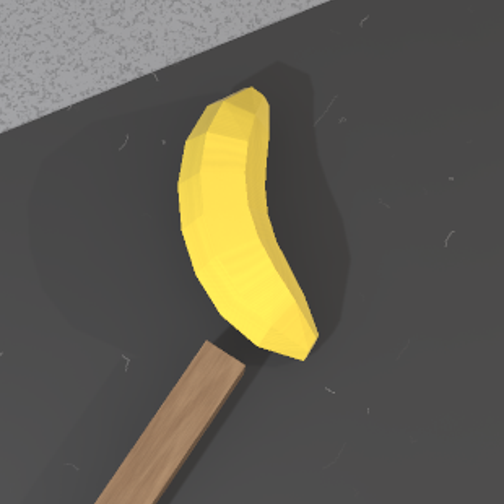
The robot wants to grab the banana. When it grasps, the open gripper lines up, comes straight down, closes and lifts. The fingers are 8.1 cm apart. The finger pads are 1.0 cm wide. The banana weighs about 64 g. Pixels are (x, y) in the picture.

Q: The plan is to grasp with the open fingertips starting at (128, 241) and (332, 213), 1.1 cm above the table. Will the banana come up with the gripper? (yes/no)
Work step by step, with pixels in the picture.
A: Way in: clear.
The fingers overlap it by 1.9 cm from their tips.
Width at the pads: 3.4 cm
Once gripped, the pads press on it about 5° from head-on.
Weight: about 64 g
Center of mass: (237, 221), 0.5 cm horizontally from the middle of where it's gripped
The pads can hold that.
Answer: yes
